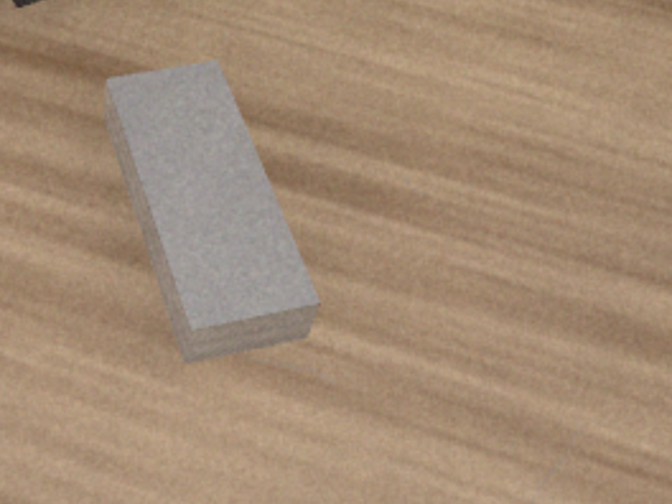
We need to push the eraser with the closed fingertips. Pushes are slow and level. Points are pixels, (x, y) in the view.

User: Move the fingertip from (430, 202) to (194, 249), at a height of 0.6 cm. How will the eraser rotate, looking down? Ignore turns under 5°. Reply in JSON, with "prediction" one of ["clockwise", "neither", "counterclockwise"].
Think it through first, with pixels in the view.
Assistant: In the view, it goes mostly left.
The center of mass is at (202, 202).
The push's line passes below the center of mass.
Pushing left, below the center of mass, turns it clockwise.
Answer: {"prediction": "clockwise"}
